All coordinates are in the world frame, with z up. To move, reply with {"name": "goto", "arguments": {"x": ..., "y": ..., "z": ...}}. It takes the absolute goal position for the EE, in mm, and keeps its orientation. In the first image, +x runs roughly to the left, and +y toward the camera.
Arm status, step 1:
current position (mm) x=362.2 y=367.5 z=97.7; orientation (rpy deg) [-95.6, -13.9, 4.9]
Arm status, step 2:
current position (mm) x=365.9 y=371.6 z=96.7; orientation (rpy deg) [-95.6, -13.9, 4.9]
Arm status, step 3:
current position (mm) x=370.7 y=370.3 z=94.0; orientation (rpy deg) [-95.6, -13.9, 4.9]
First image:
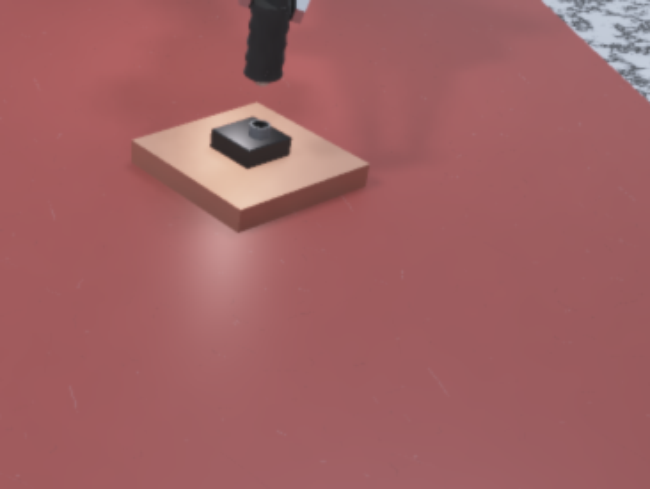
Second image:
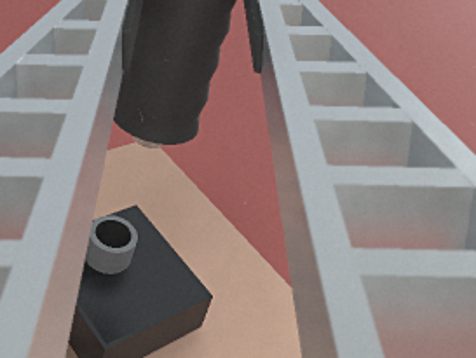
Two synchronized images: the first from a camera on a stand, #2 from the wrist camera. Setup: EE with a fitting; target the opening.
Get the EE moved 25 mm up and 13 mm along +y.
{"name": "goto", "arguments": {"x": 370.7, "y": 383.3, "z": 119.0}}
